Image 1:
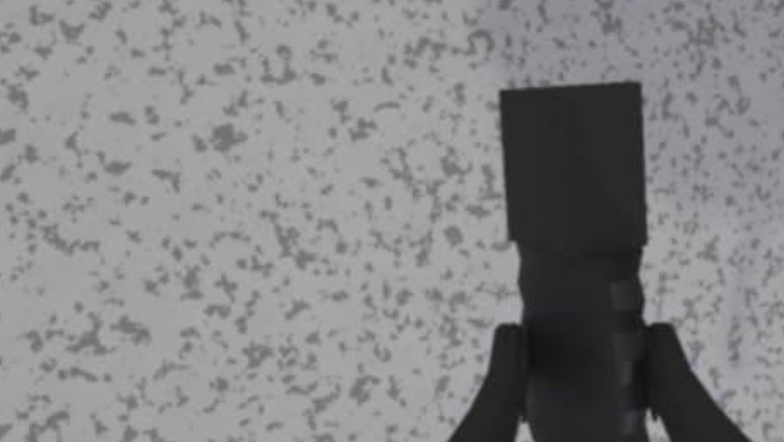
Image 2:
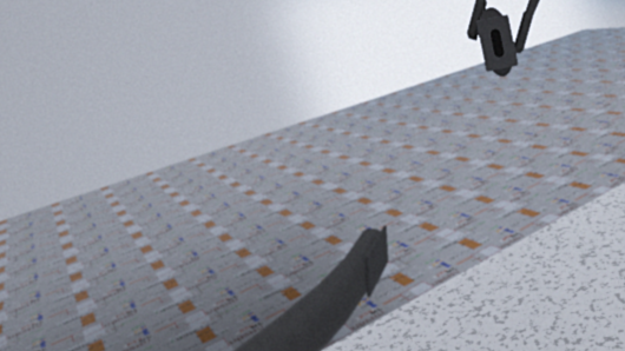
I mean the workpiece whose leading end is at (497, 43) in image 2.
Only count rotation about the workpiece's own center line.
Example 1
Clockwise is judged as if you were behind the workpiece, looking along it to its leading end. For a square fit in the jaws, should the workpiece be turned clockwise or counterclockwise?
Counterclockwise
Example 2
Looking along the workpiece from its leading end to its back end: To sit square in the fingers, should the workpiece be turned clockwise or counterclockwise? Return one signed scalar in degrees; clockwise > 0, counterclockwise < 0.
27
